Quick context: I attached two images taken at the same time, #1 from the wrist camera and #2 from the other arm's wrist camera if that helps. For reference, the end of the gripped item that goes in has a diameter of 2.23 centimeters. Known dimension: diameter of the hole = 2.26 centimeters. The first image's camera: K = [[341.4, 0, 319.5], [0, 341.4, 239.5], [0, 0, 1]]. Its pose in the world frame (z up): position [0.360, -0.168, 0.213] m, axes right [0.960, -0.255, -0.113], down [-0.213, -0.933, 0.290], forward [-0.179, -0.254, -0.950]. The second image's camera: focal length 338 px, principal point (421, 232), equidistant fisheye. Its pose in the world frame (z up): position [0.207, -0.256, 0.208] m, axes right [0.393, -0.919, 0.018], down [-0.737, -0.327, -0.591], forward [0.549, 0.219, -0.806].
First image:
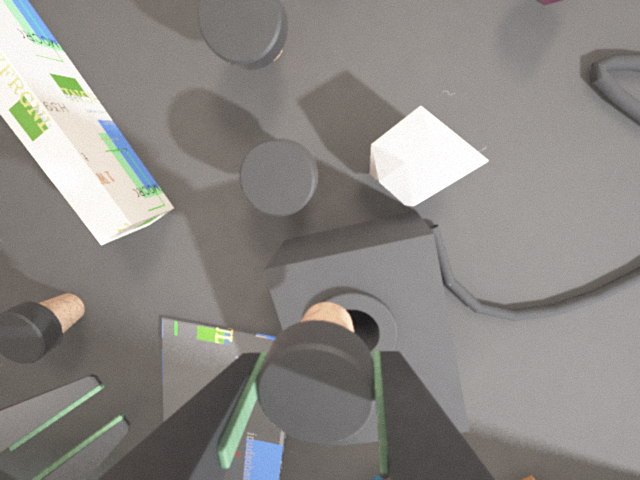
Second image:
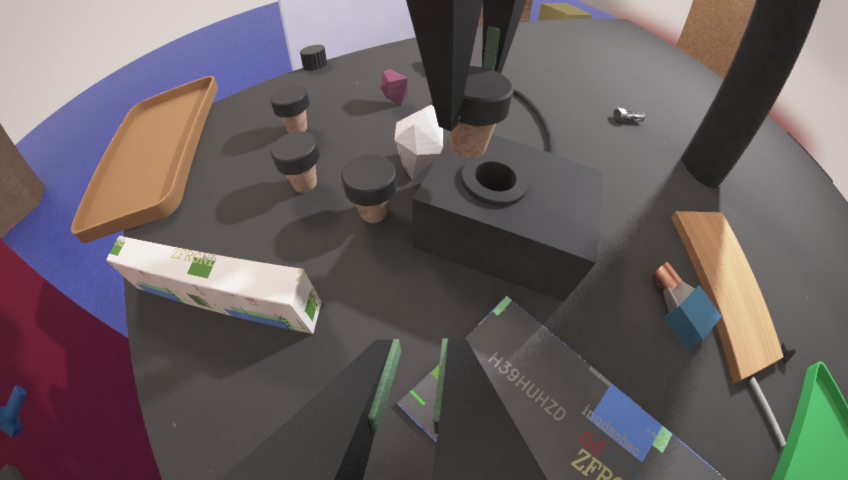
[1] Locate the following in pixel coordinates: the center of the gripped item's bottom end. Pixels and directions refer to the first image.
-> (327, 324)

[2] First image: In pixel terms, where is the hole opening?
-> (352, 333)

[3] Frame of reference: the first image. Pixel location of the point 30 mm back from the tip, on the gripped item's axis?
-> (317, 381)

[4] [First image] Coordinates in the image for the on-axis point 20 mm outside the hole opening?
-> (351, 364)

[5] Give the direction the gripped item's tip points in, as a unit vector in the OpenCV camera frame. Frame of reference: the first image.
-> [0.11, -0.29, 0.95]

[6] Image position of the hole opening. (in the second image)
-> (495, 175)

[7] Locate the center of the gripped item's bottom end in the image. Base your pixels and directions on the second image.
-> (468, 146)

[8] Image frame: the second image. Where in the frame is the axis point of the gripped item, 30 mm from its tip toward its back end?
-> (475, 93)

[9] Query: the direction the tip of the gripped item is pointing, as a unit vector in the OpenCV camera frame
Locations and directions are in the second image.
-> [-0.02, 0.59, 0.81]

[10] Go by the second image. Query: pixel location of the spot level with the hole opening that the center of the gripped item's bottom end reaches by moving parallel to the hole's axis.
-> (464, 172)

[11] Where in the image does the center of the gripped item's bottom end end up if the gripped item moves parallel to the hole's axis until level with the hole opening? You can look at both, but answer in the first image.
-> (331, 301)

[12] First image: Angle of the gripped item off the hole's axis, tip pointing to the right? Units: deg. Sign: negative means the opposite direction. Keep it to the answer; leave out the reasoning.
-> 0

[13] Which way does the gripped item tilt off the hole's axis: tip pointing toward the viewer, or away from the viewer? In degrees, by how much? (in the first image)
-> 0°

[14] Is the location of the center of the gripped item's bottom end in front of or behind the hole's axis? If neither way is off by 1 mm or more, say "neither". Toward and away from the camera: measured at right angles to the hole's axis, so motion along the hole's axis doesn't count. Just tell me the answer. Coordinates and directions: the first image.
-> in front

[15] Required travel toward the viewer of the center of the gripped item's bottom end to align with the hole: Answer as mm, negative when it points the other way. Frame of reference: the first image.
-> -13.6
